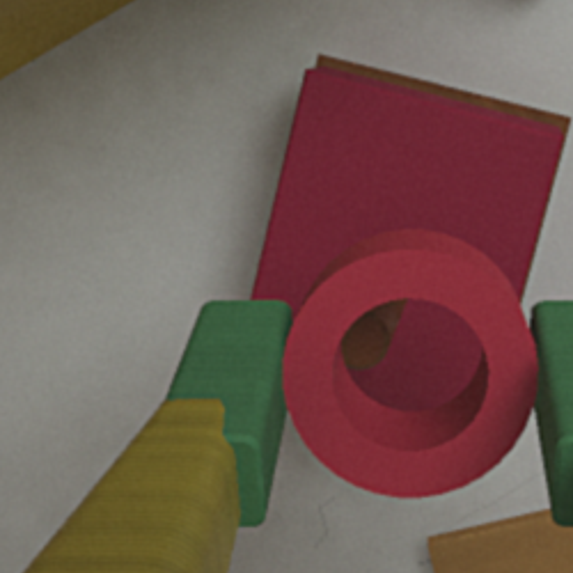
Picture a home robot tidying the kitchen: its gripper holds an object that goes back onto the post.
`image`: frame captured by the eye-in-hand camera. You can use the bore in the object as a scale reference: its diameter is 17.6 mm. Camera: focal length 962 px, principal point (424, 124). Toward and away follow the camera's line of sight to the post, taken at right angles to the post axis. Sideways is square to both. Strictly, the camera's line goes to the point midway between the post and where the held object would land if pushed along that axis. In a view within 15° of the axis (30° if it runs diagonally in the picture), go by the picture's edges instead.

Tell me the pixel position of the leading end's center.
(411, 342)

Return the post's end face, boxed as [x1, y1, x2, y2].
[331, 314, 383, 366]

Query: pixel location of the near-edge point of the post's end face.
(367, 316)

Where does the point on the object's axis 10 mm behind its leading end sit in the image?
(410, 370)

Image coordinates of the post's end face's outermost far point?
(347, 364)

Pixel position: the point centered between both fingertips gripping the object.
(411, 339)

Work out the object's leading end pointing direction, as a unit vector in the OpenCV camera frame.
[0.00, -0.09, 1.00]

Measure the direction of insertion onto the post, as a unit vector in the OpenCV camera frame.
[0.09, -0.09, 0.99]

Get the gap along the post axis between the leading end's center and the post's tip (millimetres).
2.4 mm

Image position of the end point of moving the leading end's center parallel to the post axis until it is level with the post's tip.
(413, 336)

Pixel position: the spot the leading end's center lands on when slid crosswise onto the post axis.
(354, 346)

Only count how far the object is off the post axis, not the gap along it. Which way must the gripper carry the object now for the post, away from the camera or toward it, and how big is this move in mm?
Away from the camera, 3.3 mm.

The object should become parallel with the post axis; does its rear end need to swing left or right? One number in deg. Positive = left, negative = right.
5

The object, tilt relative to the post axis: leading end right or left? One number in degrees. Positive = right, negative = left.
-5
